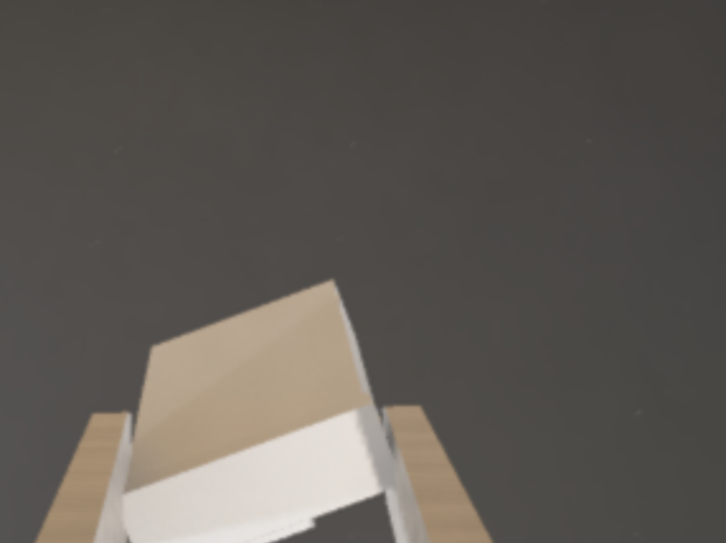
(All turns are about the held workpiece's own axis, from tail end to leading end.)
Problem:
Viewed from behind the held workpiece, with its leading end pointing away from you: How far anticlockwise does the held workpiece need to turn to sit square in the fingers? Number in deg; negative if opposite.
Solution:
-19
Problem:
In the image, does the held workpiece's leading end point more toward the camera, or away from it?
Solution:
Away
